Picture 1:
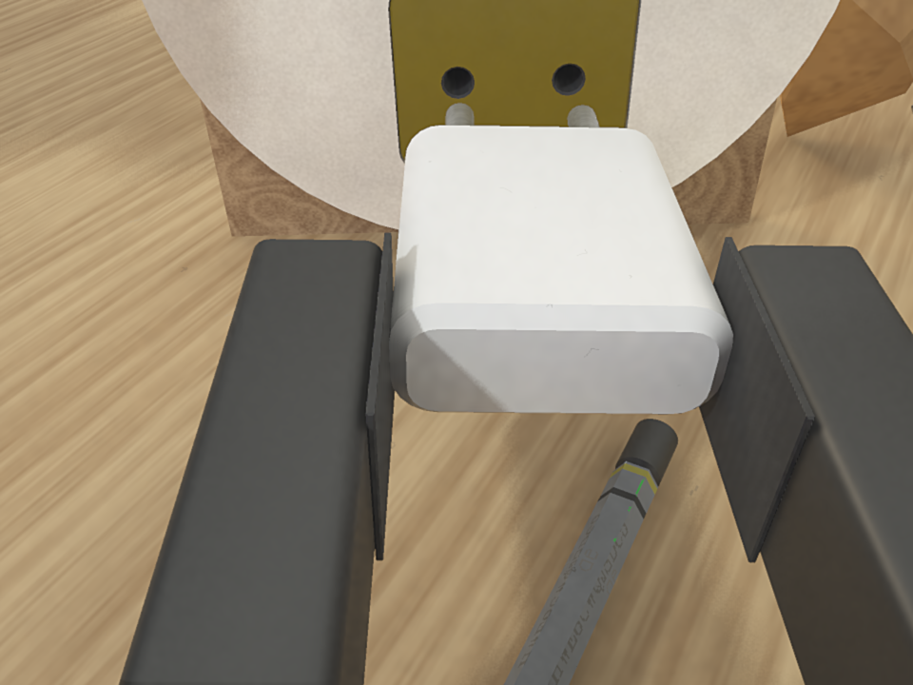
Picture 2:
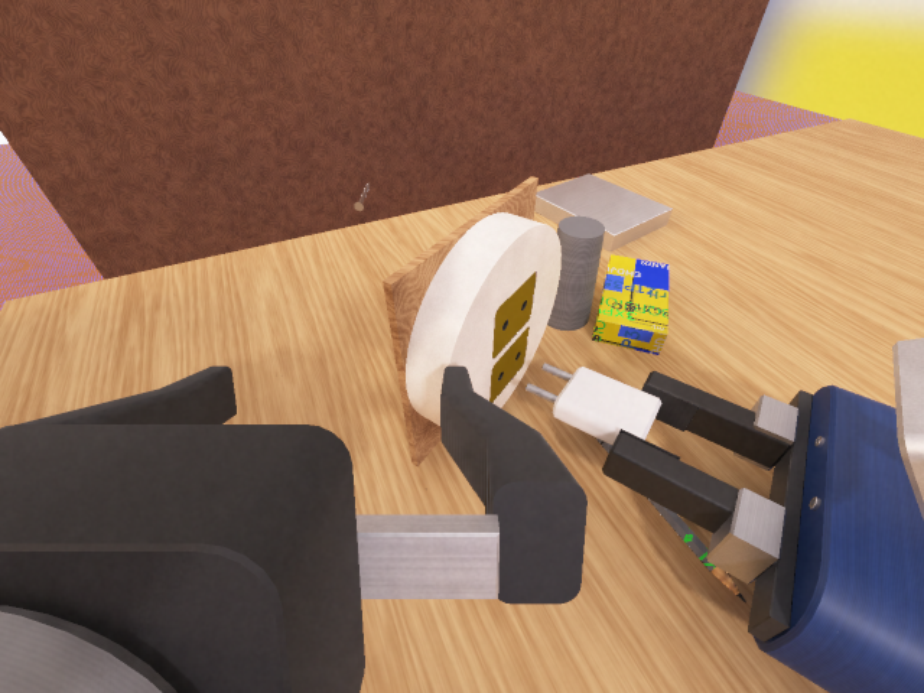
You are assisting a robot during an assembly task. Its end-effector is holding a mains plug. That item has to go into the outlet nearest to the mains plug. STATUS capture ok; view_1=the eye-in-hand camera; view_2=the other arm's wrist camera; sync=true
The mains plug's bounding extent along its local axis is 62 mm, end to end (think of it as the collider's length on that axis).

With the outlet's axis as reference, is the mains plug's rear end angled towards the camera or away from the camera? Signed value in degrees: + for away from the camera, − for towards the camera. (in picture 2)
-1
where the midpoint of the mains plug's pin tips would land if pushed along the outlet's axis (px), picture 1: (514, 75)
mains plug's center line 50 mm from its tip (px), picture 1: (549, 302)
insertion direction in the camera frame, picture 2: [-0.82, -0.39, 0.42]
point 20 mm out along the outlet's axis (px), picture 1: (520, 134)
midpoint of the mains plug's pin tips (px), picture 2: (535, 376)
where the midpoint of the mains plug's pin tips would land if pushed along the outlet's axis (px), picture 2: (510, 364)
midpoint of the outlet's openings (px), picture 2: (509, 365)
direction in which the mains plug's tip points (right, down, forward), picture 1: [-0.01, -0.62, 0.79]
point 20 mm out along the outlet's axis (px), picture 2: (541, 380)
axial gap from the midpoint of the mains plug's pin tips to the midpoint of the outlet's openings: 15.9 mm
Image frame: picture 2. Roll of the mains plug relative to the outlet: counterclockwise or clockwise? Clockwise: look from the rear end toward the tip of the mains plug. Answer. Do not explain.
clockwise
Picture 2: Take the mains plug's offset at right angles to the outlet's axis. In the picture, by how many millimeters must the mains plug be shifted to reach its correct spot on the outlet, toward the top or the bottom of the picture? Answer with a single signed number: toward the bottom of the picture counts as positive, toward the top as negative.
+0.9 mm
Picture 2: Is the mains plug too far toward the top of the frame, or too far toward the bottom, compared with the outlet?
Too far toward the top
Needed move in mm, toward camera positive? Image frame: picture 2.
-0.7 mm
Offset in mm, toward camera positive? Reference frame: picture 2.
0.7 mm
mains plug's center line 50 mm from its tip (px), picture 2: (625, 416)
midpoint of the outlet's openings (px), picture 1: (513, 81)
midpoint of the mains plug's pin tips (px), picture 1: (520, 116)
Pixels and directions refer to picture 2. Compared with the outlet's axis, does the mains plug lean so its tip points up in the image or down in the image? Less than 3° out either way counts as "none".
none
